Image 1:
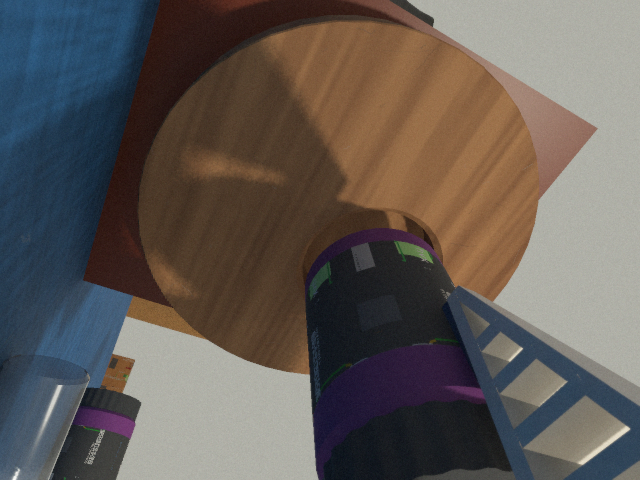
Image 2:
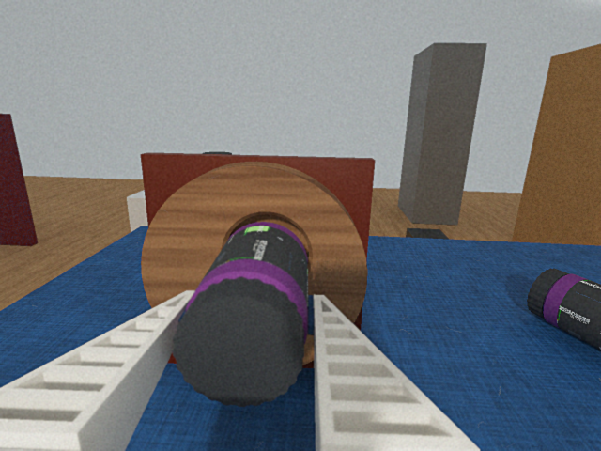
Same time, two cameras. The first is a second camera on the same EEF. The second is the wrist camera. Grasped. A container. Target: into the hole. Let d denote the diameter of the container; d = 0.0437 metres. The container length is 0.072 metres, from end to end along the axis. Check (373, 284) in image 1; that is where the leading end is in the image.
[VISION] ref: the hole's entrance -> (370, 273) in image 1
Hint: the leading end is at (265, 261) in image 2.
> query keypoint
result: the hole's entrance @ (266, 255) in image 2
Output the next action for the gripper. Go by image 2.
It's lined up and straight, so slide it straight in.
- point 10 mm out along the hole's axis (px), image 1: (375, 292)
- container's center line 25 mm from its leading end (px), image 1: (389, 341)
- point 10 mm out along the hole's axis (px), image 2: (264, 263)
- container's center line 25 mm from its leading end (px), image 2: (258, 284)
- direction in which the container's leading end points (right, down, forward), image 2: [0.03, -0.29, 0.96]
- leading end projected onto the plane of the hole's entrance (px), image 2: (266, 256)
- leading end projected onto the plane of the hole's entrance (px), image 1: (369, 272)
